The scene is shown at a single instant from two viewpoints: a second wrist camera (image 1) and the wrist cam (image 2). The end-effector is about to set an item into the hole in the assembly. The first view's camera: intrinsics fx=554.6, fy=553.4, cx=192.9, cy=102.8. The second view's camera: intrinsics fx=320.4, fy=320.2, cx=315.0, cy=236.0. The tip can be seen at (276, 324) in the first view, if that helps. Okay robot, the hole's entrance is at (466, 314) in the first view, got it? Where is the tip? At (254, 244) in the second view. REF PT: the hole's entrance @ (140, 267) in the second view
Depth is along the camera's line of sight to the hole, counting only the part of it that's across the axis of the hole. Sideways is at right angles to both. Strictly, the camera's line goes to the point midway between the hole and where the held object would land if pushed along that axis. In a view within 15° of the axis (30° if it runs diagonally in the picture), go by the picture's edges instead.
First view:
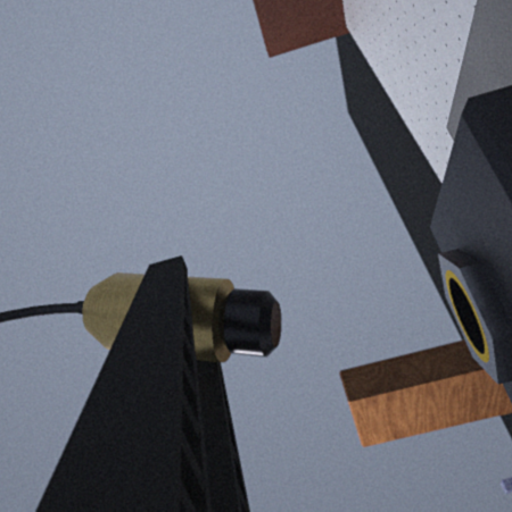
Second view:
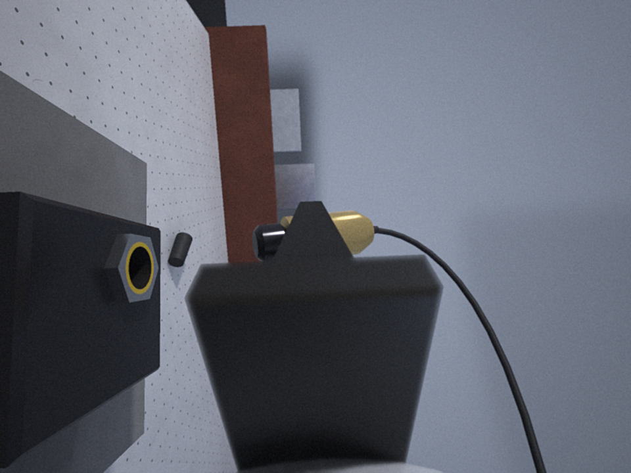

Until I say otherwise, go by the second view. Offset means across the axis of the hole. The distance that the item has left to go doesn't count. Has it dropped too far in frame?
No
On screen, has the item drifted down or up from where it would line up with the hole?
Up
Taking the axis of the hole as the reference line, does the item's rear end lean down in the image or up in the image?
up
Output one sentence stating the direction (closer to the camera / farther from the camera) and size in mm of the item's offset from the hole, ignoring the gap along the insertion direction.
The item is 11 mm farther from the camera.
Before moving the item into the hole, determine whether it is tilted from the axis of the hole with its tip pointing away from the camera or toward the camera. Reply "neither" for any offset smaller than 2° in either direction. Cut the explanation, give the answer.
toward
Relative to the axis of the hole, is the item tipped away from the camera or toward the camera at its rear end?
away
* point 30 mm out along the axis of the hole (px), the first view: (338, 347)
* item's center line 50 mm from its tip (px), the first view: (110, 309)
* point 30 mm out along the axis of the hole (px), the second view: (216, 264)
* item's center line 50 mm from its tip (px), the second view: (357, 231)
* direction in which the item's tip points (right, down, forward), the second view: [-0.93, 0.11, -0.35]
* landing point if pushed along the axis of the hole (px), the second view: (153, 248)
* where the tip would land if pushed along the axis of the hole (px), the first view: (442, 280)
